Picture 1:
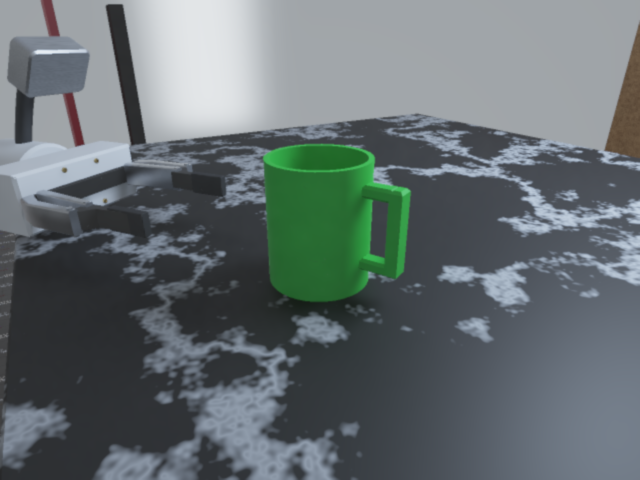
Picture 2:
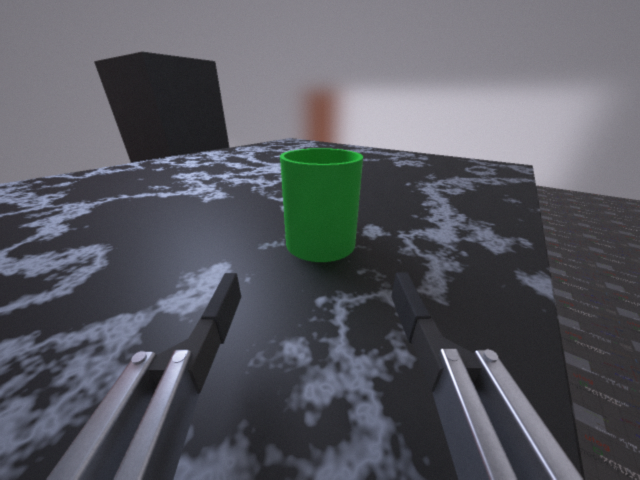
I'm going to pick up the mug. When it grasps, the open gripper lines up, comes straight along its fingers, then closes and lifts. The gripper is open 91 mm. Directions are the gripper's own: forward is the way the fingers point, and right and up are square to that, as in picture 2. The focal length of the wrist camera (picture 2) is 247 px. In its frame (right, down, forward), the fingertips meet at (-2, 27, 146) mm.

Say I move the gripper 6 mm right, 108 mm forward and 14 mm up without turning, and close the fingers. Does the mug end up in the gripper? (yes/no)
yes
